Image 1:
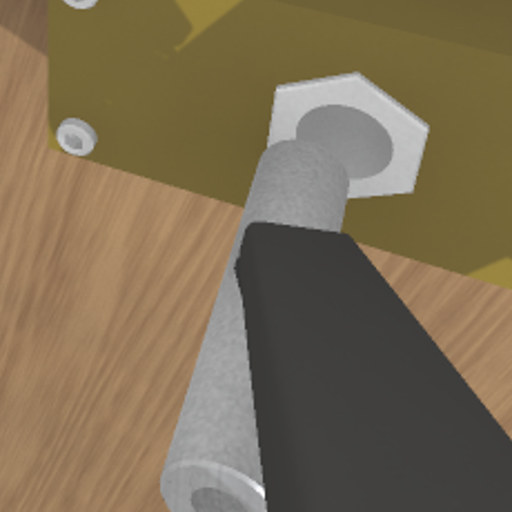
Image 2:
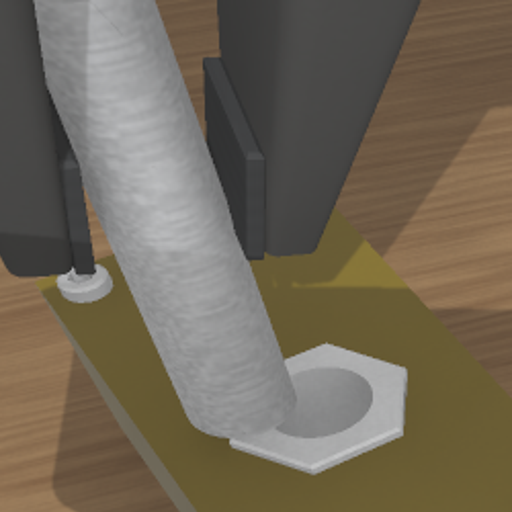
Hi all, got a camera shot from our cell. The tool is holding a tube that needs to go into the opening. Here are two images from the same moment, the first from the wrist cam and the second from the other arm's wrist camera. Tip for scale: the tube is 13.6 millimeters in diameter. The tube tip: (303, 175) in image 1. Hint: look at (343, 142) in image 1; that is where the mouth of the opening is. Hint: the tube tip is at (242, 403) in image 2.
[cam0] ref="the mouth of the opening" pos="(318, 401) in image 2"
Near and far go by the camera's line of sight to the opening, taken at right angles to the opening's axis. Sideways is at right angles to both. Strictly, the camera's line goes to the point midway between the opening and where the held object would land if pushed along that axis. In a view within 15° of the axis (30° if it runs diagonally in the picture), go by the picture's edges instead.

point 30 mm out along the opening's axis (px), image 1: (308, 308)
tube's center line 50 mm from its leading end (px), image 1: (227, 477)
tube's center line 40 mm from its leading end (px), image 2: (120, 102)
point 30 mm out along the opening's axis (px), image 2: (231, 194)
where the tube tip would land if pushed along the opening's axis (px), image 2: (243, 406)
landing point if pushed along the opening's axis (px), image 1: (303, 173)
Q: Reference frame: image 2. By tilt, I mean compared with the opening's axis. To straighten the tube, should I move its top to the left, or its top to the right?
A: Top to the left
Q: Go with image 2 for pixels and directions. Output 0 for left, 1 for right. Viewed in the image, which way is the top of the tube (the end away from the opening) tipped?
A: 1
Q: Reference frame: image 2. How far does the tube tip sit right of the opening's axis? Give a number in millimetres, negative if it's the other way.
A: -8.9
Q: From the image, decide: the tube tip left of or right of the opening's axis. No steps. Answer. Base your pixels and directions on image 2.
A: left
